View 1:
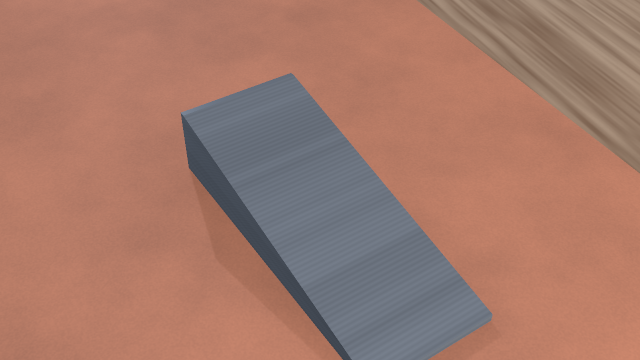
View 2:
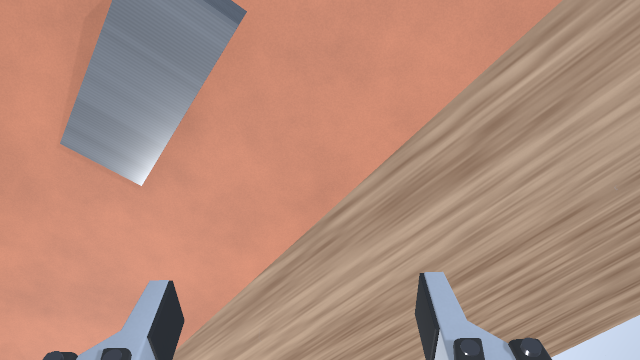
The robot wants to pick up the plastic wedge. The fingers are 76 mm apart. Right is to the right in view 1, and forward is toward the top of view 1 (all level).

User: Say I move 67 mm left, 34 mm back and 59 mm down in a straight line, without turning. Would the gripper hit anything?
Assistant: No
